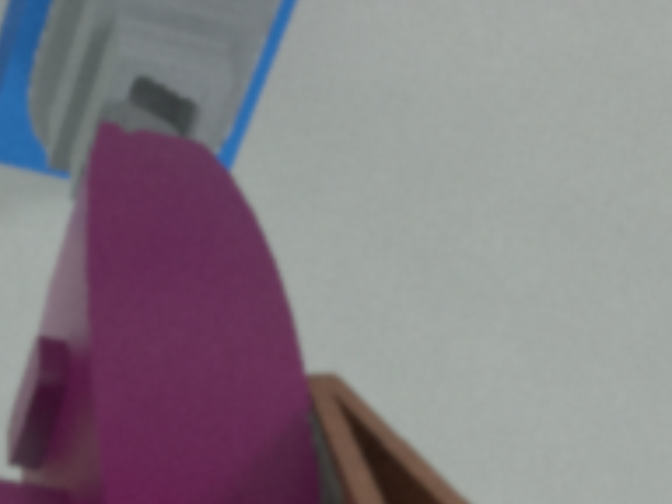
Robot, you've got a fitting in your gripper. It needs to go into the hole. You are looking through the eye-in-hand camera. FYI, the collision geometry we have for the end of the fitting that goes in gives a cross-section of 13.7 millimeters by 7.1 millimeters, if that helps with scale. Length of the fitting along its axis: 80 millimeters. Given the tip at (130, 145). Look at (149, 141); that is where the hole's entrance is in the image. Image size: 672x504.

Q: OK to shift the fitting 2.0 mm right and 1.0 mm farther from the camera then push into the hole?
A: Yes. It's already straight, so go ahead.
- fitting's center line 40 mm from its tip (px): (154, 401)
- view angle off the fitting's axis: 32°
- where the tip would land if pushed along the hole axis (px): (130, 135)
